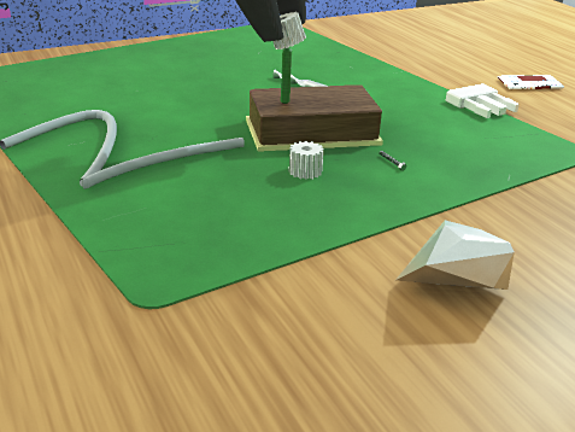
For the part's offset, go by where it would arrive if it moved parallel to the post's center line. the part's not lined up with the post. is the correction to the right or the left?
to the left
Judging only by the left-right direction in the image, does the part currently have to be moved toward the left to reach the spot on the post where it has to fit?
Yes
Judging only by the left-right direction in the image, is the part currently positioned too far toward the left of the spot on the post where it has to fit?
No
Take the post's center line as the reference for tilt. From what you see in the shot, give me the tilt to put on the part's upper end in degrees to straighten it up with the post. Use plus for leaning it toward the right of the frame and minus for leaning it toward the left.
21°
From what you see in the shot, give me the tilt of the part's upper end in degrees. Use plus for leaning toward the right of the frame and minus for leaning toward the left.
-21°
